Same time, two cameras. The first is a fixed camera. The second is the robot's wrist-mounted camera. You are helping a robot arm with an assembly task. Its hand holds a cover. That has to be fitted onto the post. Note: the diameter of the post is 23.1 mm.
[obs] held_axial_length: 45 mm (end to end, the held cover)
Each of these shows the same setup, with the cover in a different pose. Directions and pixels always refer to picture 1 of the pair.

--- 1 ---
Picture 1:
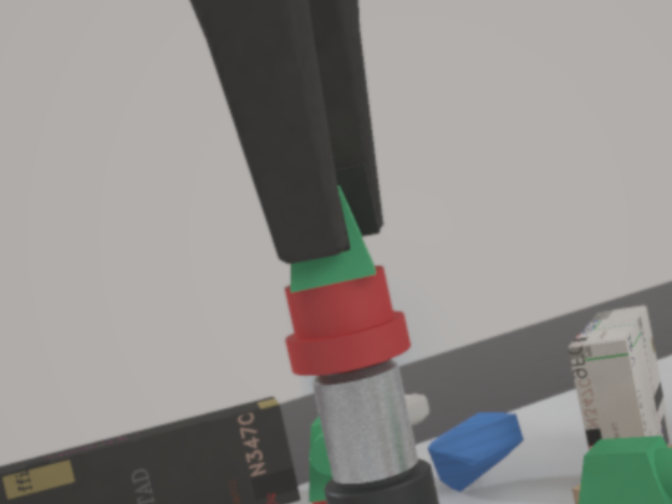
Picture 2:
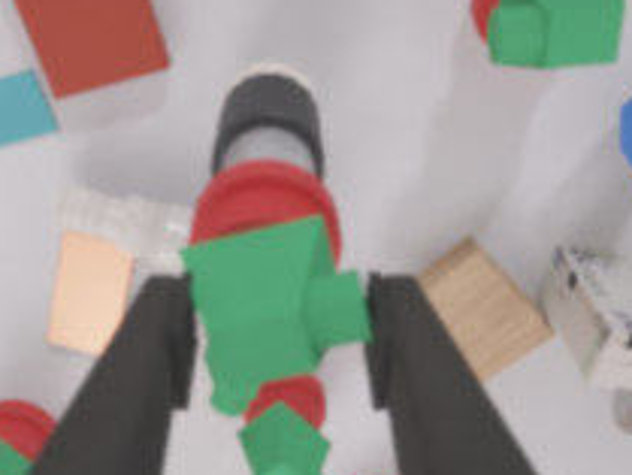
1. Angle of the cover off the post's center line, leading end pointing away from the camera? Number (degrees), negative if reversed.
0

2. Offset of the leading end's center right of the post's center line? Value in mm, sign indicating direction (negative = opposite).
0.0

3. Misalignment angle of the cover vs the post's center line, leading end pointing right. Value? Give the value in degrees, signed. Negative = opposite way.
0

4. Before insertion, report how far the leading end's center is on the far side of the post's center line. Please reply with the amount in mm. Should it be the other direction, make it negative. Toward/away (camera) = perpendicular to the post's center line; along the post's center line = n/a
0.0

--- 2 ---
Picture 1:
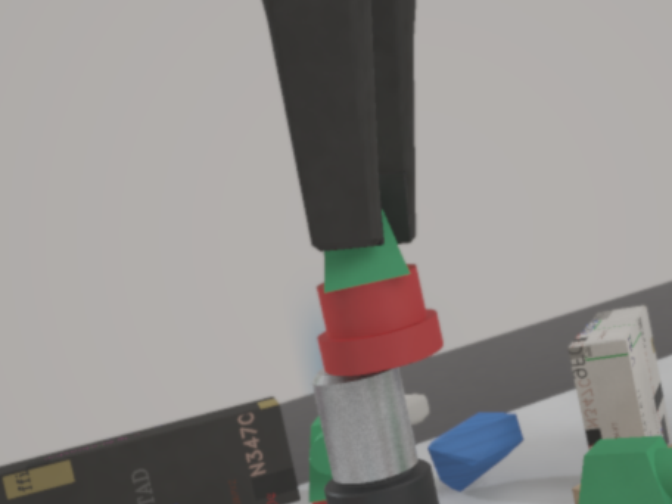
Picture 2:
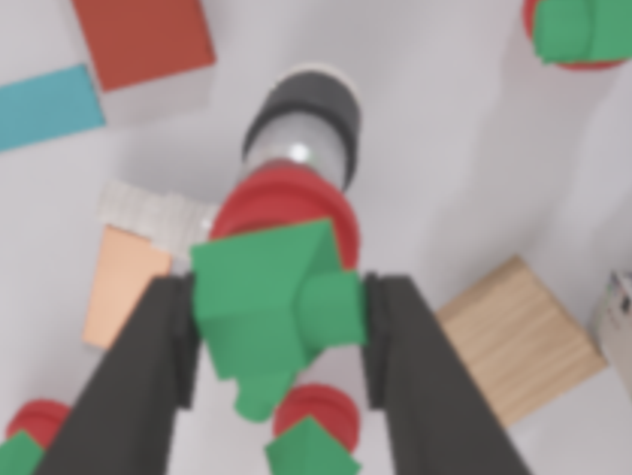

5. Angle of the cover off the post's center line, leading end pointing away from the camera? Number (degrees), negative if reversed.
+1

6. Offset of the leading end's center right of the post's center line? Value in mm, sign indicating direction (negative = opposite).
+8.4

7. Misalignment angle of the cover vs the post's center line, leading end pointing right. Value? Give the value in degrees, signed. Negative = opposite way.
0

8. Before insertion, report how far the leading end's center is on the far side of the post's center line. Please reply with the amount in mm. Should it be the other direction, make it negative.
-1.8

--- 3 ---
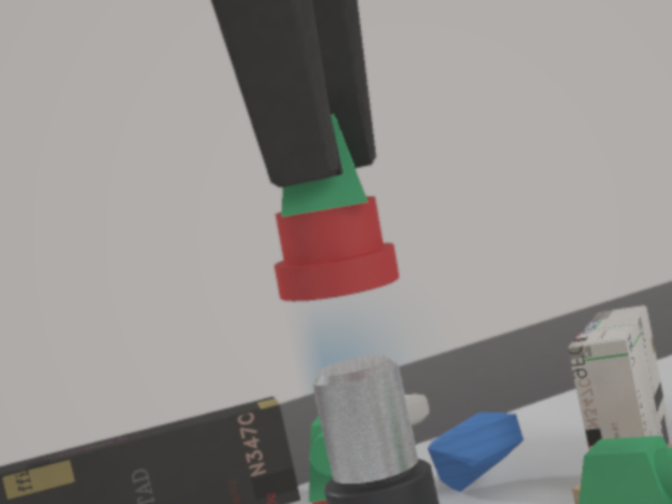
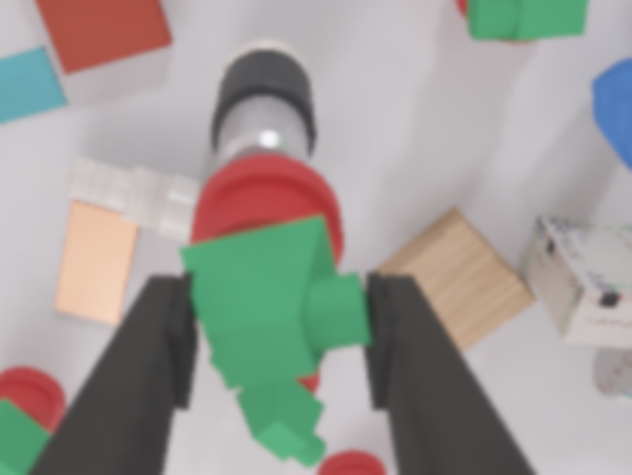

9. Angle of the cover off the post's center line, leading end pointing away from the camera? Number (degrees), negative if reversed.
+1

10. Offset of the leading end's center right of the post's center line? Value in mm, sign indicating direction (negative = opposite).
+0.9

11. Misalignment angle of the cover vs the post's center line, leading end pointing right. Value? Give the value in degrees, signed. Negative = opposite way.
-2

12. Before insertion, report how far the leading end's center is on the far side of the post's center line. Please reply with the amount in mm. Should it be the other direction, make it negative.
+1.7

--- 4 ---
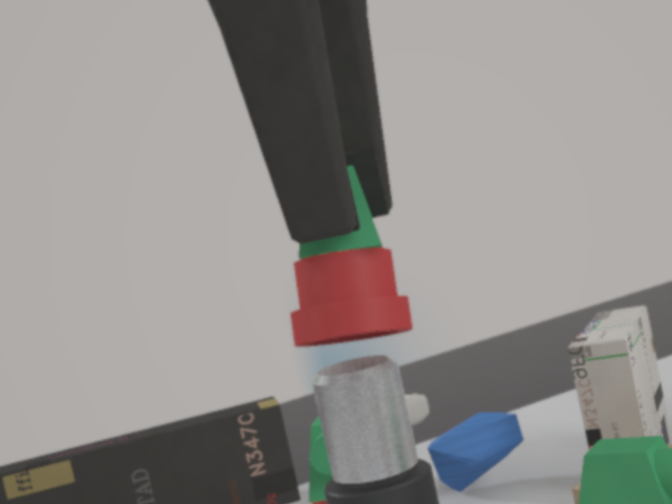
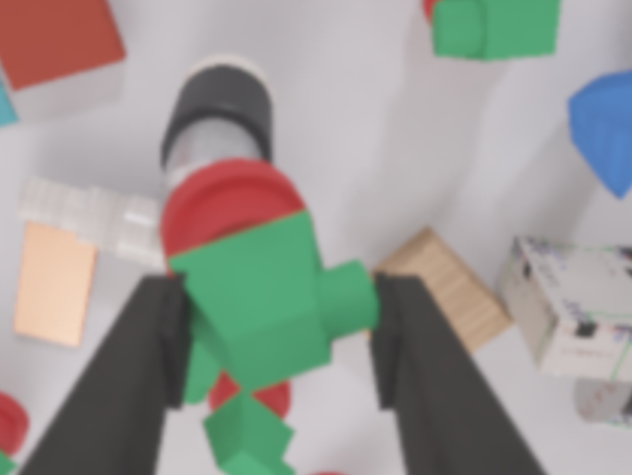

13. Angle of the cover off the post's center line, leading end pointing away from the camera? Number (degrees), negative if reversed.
-12

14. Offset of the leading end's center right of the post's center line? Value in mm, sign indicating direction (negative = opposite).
+1.7

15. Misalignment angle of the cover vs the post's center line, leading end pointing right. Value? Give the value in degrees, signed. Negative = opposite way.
-4

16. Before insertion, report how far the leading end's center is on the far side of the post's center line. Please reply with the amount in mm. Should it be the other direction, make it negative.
+5.9
